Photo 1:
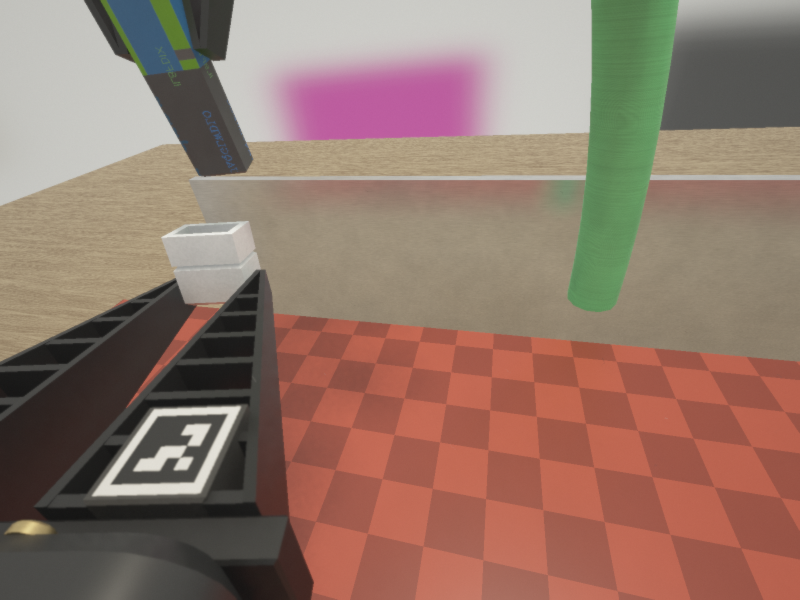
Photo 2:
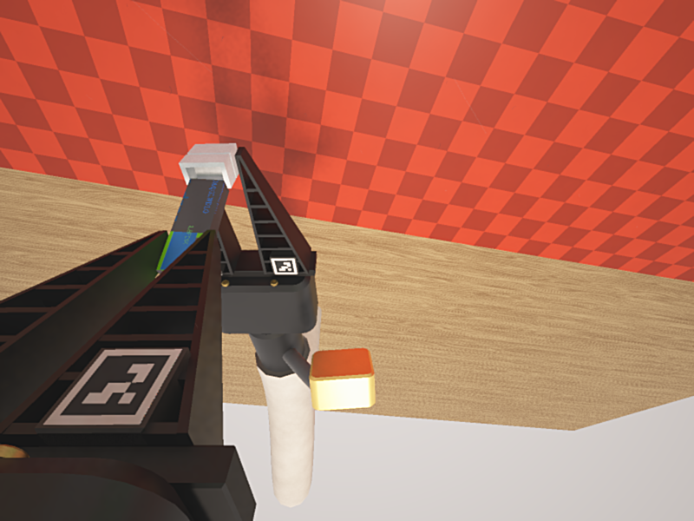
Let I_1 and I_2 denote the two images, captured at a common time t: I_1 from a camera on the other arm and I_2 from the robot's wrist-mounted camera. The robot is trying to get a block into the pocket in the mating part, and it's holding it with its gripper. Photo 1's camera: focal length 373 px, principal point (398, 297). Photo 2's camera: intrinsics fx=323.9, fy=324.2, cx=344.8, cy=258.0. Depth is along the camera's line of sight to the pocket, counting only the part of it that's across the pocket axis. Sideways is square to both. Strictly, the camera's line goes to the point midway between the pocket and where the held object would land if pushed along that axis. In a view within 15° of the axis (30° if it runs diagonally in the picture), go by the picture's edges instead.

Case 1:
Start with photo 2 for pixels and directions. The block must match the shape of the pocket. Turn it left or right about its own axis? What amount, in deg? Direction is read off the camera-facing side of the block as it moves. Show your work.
Across its tip, its midline runs from (195, 182) to (225, 184)
Matched to the pocket, that would run from (196, 182) to (225, 183)
So it's rolled about 2° right
Answer: 2° left
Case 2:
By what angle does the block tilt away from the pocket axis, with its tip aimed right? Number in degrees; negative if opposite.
-11
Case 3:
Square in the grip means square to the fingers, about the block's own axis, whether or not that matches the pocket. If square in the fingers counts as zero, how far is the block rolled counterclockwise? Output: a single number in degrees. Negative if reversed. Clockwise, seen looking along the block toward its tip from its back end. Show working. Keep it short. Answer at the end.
Across its tip, its midline runs from (195, 182) to (225, 184)
Square in the fingers, that would run from (196, 182) to (225, 183)
So it's rolled about 2° clockwise
Answer: -2
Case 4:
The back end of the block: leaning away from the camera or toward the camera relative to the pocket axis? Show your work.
If it were straight, the block would be seen about 36° from end-on
It's seen about 54° from end-on
Its back end leans 54 - 36 = 18° away from the camera, so its tip points toward the camera
Answer: Away
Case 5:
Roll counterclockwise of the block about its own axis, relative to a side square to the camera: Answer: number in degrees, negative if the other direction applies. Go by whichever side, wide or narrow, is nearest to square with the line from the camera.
30
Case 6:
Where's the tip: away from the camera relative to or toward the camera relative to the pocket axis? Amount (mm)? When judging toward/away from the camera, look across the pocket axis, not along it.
9.7 mm toward
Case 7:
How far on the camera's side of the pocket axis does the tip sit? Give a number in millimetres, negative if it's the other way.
9.7
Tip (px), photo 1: (228, 170)
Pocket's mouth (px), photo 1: (207, 228)
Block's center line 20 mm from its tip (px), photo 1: (193, 100)
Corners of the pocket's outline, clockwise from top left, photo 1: (172, 234), (188, 226), (239, 223), (227, 231)
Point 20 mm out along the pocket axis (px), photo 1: (186, 161)
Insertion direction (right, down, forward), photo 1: [0.06, 0.89, 0.46]
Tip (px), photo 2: (210, 183)
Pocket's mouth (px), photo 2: (205, 175)
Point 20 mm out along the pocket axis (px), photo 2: (190, 197)
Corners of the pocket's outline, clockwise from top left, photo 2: (185, 167), (220, 166), (225, 184), (191, 184)
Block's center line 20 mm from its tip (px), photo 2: (198, 220)
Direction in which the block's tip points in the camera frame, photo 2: [0.06, -0.88, 0.47]
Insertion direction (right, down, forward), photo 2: [0.00, -0.67, 0.75]
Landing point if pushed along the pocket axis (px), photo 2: (221, 166)
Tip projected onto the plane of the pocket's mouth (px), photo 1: (241, 223)
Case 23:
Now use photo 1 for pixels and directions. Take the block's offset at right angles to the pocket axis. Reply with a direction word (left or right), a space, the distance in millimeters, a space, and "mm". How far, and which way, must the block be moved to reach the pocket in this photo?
left 10.3 mm
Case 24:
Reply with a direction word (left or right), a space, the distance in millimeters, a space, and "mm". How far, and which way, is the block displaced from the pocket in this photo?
right 10.3 mm
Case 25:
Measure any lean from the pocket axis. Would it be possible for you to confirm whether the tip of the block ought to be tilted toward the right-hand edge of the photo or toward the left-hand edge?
It ought to be tilted toward the left-hand edge.
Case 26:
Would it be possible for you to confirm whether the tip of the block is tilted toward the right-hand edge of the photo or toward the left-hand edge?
It is tilted toward the right-hand edge.
